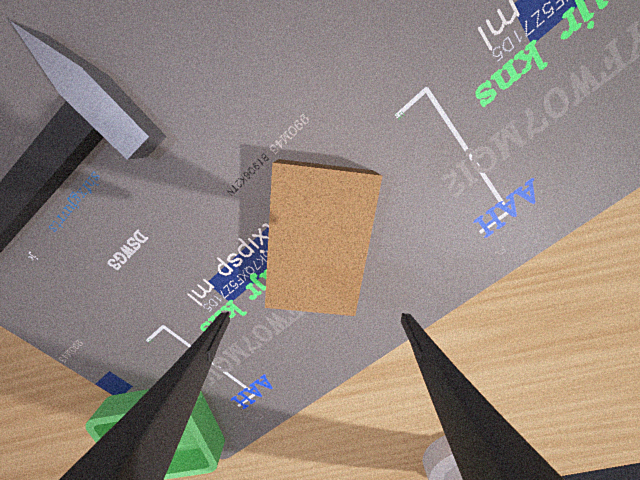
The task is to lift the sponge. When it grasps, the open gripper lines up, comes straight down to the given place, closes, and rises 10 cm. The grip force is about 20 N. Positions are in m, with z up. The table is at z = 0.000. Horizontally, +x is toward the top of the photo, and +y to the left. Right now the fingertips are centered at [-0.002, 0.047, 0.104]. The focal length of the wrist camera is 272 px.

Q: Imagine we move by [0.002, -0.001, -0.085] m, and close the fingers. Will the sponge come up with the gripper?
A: Yes

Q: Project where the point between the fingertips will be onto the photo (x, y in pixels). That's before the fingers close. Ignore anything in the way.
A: [317, 242]
